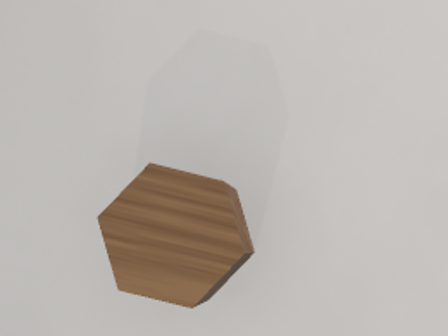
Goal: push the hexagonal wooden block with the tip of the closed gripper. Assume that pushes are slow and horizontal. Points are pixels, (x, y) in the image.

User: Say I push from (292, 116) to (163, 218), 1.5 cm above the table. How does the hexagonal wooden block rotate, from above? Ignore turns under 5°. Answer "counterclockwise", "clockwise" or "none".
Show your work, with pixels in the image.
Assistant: In the image, it goes mostly left.
The center of mass is at (181, 236).
The push's line passes above the center of mass.
Pushing left, above the center of mass, turns it counterclockwise.
Answer: counterclockwise
